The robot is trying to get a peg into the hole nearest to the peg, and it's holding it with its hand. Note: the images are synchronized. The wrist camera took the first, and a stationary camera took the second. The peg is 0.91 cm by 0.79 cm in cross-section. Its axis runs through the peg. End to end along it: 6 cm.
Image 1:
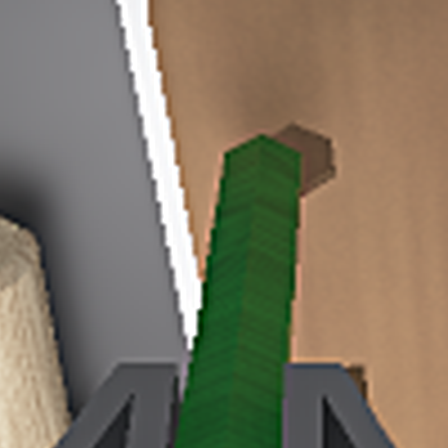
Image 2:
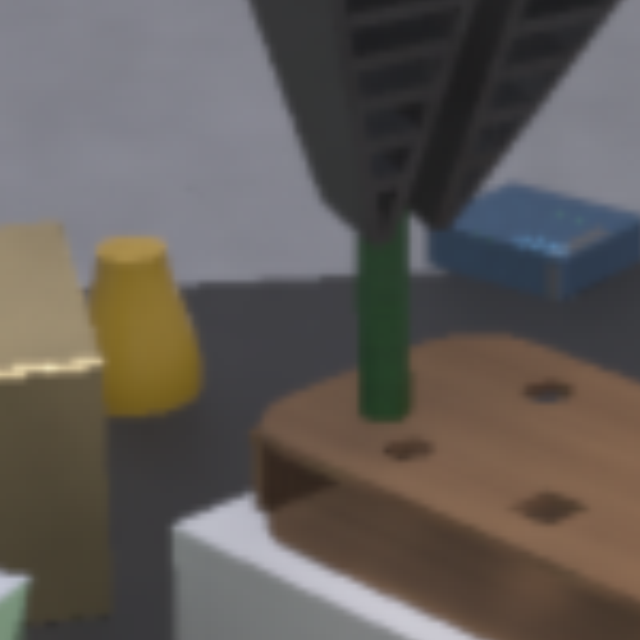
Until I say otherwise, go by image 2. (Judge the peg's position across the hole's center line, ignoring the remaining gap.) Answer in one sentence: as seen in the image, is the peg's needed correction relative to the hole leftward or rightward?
Its needed correction is rightward.
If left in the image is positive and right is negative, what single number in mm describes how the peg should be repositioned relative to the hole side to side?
-4.0 mm
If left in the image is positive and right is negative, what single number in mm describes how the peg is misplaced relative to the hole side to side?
+4.0 mm
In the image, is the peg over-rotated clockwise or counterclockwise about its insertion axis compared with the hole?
clockwise
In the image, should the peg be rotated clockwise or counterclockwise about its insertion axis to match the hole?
counterclockwise
